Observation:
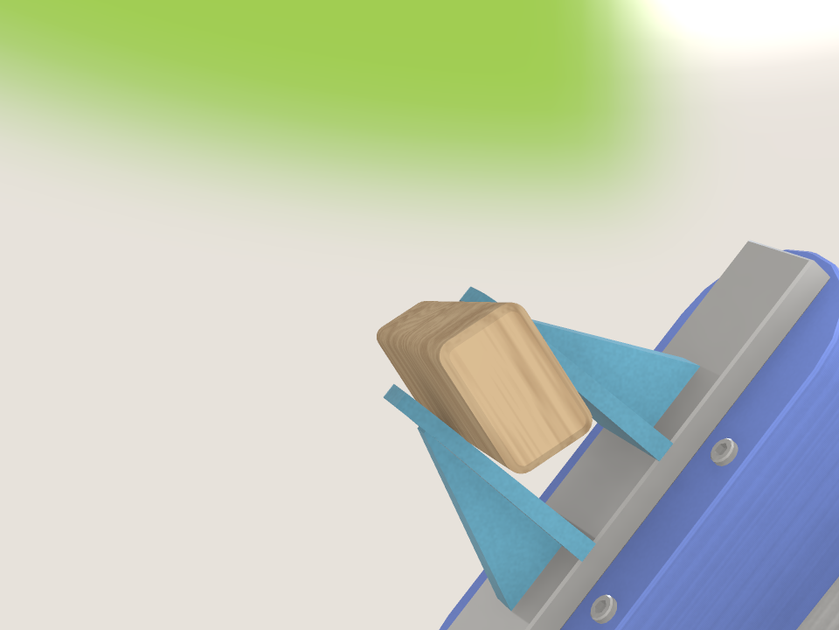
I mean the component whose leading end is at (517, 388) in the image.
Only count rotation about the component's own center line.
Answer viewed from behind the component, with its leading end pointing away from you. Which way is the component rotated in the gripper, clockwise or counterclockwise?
counterclockwise
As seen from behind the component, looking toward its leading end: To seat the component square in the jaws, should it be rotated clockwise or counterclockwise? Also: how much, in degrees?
19° clockwise
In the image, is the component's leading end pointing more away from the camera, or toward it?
toward
